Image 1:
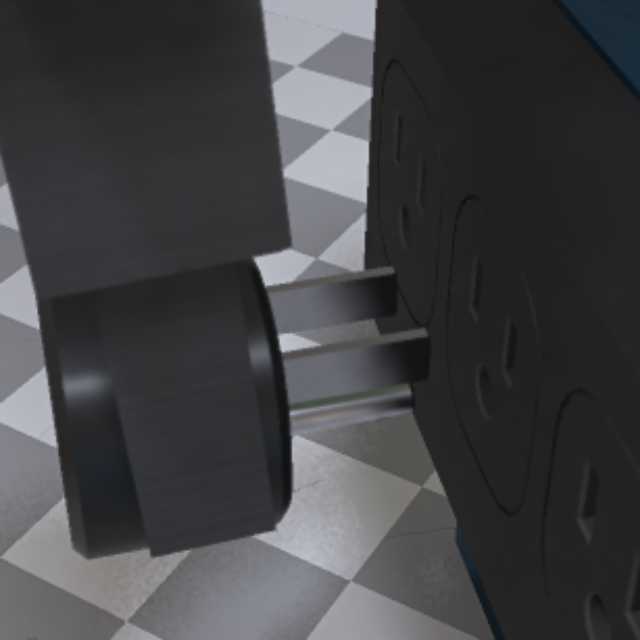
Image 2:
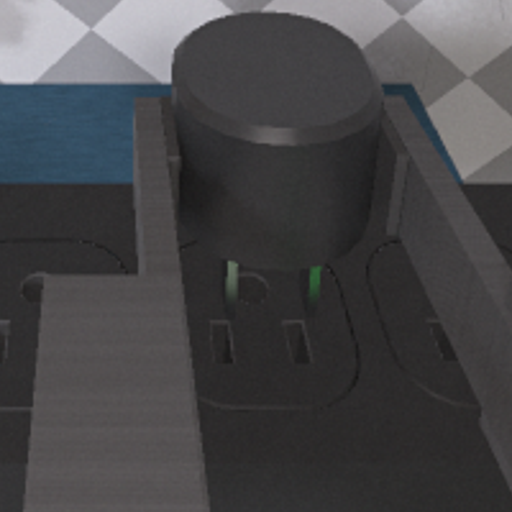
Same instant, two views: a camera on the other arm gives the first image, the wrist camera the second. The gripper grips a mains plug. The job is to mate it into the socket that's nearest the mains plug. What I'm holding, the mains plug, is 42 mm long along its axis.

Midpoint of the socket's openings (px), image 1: (488, 353)
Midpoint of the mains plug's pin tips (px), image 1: (411, 355)
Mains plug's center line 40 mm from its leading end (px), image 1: (74, 413)
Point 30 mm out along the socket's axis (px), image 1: (242, 382)
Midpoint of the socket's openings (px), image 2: (254, 315)
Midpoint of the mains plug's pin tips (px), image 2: (262, 279)
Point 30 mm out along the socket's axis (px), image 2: (270, 182)
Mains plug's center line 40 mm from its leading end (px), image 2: (273, 77)
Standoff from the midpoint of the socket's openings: 9.5 mm
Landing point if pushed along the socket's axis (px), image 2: (257, 319)
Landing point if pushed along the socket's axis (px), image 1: (488, 346)

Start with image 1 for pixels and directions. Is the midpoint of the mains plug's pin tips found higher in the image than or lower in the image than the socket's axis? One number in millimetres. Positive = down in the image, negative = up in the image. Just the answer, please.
-0.8

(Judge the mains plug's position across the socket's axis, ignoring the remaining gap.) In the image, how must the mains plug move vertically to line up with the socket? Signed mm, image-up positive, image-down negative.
-0.8 mm

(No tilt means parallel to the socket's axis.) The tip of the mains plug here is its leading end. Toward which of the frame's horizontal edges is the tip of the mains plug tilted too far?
Toward the top edge

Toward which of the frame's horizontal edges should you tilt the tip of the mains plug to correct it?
Toward the bottom edge

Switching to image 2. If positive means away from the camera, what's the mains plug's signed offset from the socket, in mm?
-0.7 mm

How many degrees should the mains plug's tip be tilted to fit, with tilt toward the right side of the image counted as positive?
-2.6°

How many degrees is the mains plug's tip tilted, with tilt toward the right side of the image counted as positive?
2.6°
